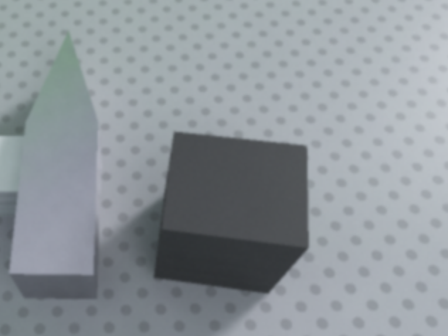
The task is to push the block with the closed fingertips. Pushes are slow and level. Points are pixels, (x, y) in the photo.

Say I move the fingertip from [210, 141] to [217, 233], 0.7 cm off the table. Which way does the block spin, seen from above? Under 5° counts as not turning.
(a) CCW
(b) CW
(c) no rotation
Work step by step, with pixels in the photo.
In the photo, it goes mostly down.
The center of mass is at [223, 217]. Projected to the push's height, it's at [216, 235].
The push's line passes through the center of mass.
Pushing down, through the center of mass, slides it with almost no turn.
Answer: c
